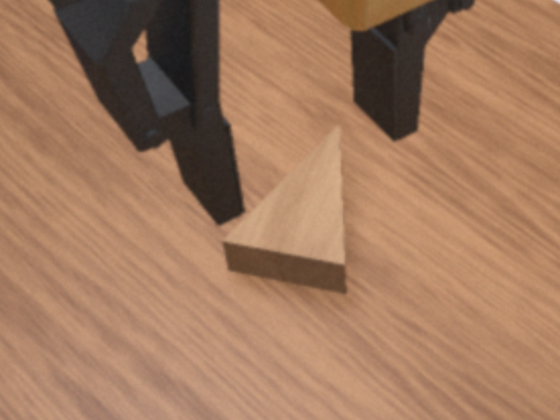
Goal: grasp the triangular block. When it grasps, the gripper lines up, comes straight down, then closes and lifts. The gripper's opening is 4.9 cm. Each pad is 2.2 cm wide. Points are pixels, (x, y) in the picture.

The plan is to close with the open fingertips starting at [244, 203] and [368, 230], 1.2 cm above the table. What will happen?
It's held firmly, and lifts cleanly.
